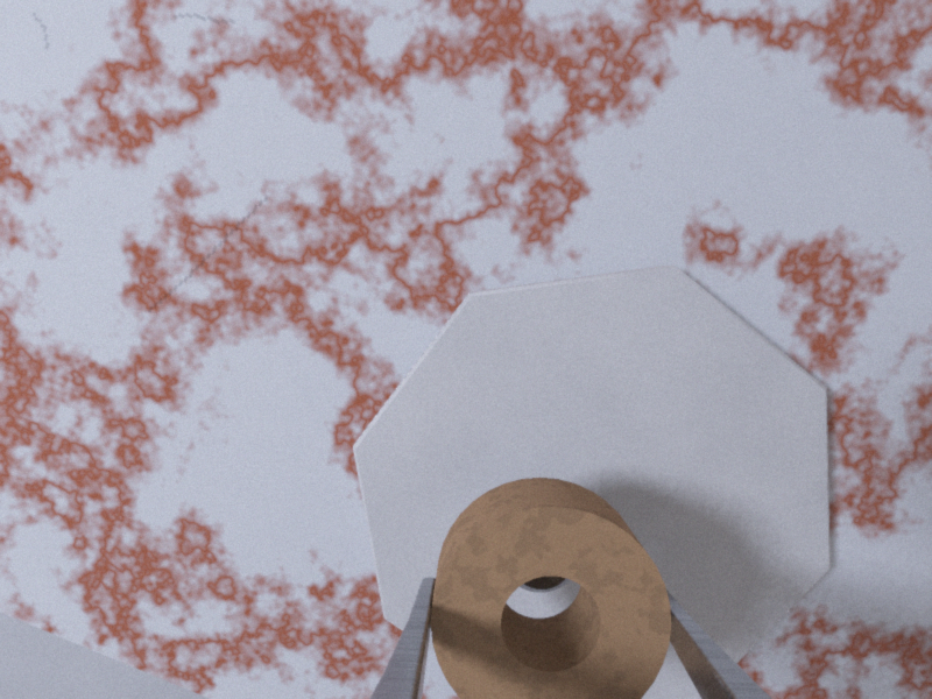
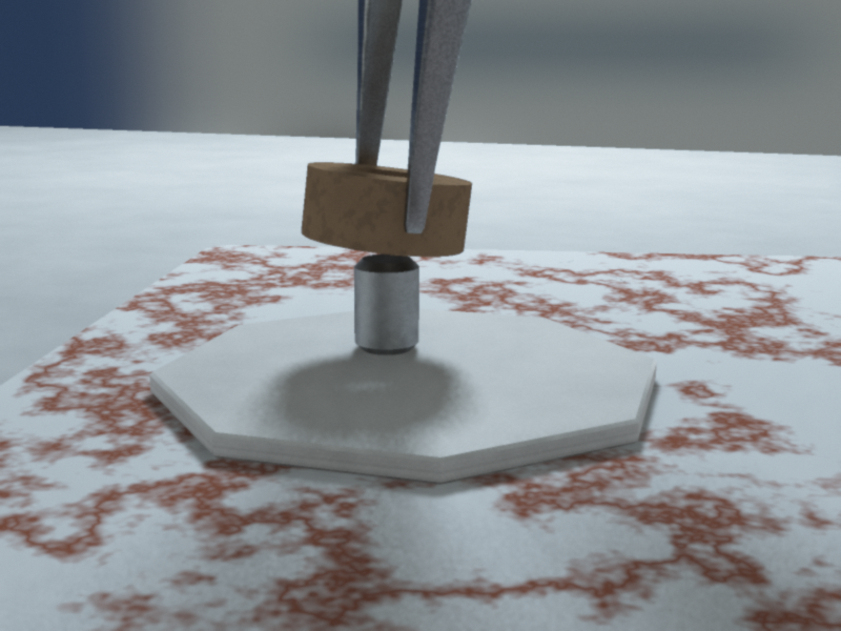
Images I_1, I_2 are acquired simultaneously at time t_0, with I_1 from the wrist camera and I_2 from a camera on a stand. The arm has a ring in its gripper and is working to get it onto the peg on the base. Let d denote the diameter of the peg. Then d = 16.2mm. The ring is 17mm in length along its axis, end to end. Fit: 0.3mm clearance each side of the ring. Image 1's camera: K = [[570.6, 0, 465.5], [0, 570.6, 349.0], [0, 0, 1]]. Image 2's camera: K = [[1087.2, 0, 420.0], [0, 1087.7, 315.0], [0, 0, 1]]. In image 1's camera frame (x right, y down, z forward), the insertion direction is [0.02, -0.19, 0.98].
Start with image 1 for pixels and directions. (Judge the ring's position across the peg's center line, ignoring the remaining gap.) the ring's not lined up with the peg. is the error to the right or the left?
to the left
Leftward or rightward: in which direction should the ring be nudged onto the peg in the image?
Rightward
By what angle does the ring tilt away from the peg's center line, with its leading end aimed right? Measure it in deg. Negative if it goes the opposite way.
-2
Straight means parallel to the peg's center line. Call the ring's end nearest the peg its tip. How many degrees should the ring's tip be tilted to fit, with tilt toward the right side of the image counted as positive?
2°
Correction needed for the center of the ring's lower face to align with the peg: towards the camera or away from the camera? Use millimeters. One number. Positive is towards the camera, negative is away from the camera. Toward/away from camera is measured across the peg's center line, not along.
+0.4
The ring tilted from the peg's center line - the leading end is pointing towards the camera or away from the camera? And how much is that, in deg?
7 deg away
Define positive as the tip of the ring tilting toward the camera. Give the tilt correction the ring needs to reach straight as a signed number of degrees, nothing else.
7
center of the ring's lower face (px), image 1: (539, 577)
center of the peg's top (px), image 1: (542, 562)
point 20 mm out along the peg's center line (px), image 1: (555, 628)
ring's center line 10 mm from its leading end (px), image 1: (545, 603)
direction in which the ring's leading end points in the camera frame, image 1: [0.01, -0.07, 1.00]
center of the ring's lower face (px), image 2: (382, 241)
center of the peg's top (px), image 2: (386, 258)
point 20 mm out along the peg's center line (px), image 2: (386, 177)
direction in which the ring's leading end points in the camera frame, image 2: [-0.12, 0.97, 0.20]
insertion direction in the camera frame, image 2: [-0.01, 0.97, 0.24]
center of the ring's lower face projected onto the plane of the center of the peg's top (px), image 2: (382, 257)
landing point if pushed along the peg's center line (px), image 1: (536, 565)
